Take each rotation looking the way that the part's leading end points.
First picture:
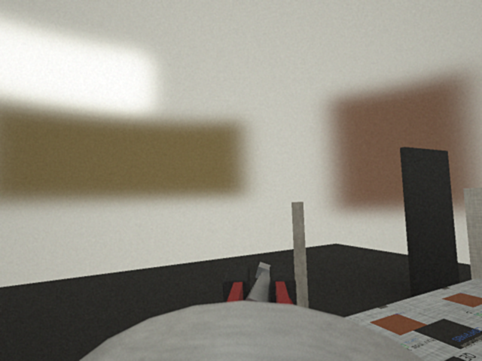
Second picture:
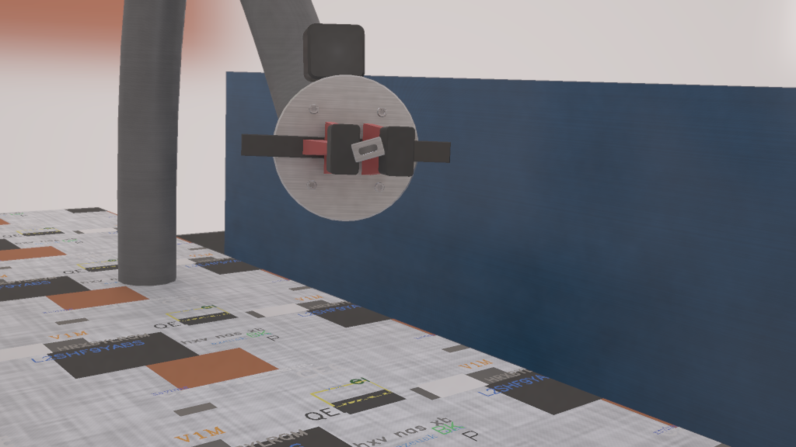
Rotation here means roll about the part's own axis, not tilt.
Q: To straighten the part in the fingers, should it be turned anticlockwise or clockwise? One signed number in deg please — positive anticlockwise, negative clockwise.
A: 18
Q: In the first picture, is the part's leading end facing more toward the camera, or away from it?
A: Away
